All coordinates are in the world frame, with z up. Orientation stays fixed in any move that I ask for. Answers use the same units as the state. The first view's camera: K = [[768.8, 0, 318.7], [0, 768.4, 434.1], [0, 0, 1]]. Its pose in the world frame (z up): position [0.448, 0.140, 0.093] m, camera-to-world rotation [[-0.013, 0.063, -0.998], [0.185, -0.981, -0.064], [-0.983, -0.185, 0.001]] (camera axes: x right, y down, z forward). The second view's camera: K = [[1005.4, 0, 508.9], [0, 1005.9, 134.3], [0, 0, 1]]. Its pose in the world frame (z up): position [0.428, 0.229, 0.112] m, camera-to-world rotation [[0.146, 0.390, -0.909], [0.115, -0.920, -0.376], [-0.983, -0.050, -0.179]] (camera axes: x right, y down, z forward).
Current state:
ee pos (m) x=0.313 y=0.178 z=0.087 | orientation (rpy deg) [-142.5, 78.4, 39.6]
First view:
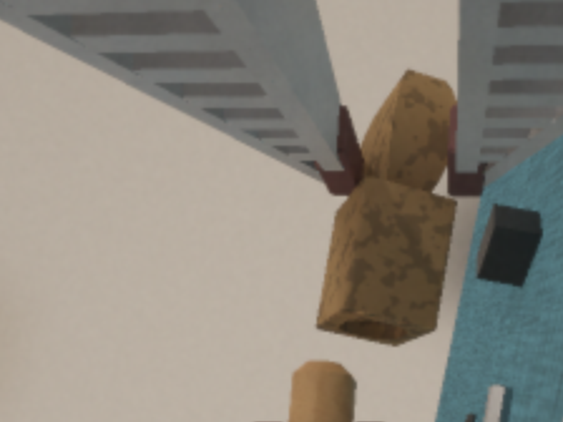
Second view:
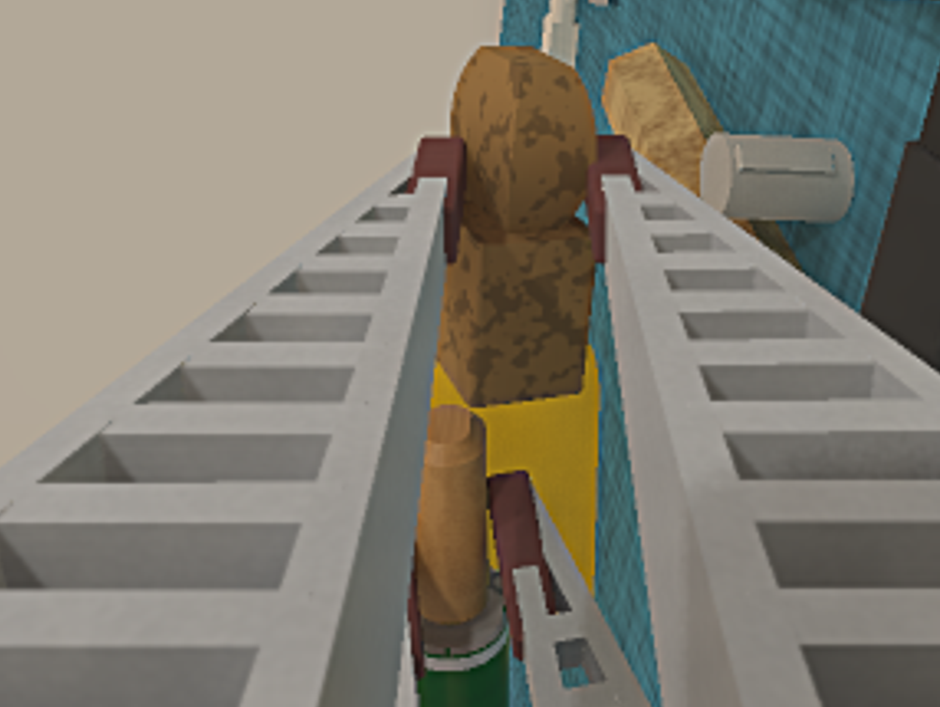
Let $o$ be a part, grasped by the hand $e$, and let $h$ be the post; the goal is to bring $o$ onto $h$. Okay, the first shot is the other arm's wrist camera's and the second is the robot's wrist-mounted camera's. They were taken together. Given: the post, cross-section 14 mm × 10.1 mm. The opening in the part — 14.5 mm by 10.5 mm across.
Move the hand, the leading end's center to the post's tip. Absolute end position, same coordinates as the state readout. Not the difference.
x=0.316 y=0.171 z=0.093
